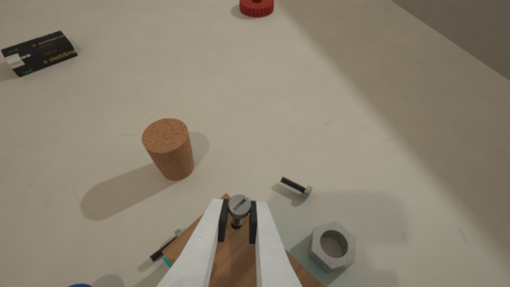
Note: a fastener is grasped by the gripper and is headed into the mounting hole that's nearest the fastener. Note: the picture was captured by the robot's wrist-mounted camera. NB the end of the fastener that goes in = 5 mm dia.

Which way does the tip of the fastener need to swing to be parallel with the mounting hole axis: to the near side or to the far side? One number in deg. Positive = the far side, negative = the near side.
-0.9
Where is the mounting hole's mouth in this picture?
(236, 224)
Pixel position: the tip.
(237, 221)
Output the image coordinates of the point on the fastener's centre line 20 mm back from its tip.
(239, 207)
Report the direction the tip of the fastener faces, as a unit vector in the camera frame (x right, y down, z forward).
[-0.10, 0.54, 0.83]
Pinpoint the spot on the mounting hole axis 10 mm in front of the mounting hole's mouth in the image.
(236, 217)
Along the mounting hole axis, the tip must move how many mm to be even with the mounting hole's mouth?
7 mm
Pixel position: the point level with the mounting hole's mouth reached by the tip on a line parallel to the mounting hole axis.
(236, 225)
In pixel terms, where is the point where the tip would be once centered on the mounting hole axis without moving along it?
(236, 220)
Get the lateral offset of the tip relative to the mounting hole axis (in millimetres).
1 mm
